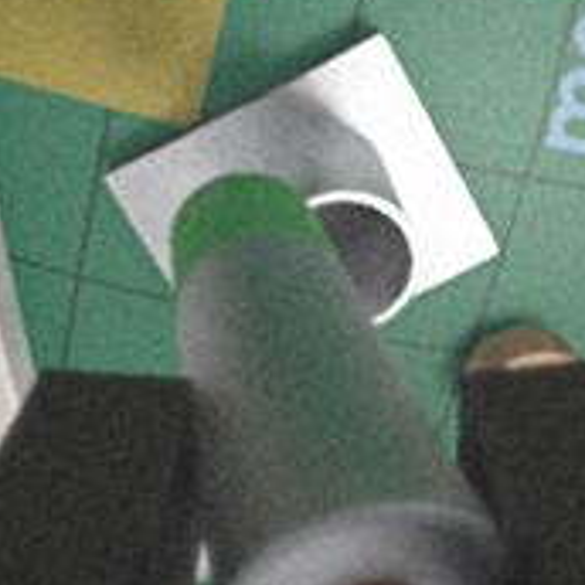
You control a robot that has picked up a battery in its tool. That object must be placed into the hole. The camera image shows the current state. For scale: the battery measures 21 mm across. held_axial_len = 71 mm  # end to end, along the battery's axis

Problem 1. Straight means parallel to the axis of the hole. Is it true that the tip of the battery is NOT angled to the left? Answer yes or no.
no
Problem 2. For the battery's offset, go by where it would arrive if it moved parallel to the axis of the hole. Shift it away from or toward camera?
Away
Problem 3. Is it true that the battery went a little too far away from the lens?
No
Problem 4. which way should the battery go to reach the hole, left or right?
right
